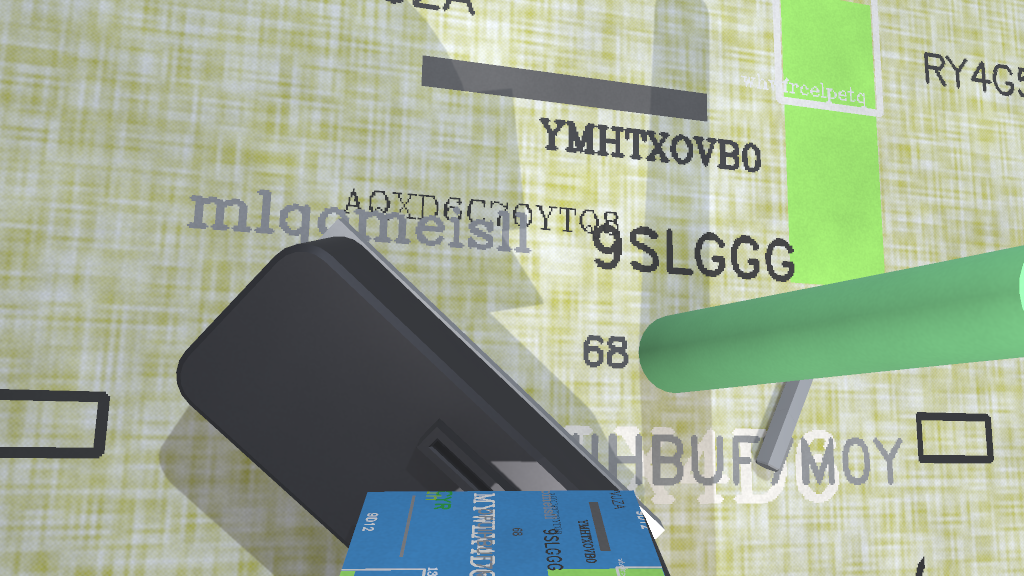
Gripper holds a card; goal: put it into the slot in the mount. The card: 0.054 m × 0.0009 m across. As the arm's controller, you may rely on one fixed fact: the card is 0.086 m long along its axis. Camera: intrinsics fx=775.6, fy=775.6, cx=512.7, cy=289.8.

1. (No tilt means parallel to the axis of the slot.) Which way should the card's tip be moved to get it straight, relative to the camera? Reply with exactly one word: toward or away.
away
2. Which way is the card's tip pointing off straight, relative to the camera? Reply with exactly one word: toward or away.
toward
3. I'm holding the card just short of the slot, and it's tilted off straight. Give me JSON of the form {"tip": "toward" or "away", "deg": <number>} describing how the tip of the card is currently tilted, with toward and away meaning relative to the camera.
{"tip": "toward", "deg": 6.3}
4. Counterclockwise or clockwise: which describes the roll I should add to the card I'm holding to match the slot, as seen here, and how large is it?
Clockwise, 44.0°.
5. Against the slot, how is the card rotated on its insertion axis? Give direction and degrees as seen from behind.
Anticlockwise 44.0°
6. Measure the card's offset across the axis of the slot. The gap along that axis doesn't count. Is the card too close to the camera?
Yes.
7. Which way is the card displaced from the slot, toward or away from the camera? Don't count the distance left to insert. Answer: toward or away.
toward
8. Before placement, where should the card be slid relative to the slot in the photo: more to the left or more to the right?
It should be slid more to the right.
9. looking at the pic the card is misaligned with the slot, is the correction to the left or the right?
to the right
